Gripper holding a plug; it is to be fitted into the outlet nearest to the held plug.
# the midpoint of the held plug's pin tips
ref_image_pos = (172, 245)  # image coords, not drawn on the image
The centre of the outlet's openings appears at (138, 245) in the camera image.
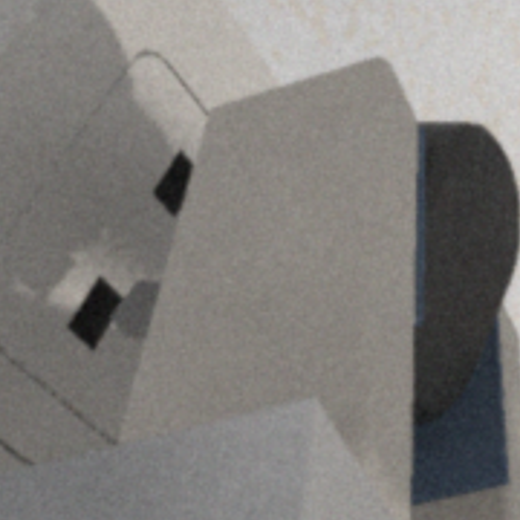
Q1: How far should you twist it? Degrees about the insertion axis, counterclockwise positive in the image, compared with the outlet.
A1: +7

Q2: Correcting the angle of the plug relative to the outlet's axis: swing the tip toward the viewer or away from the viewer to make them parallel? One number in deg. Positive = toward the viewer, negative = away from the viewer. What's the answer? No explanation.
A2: -3

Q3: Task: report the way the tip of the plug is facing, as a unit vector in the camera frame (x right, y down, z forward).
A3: [-0.88, 0.00, 0.48]

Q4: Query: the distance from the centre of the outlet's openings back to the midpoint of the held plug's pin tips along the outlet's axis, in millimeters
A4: 6.1 mm
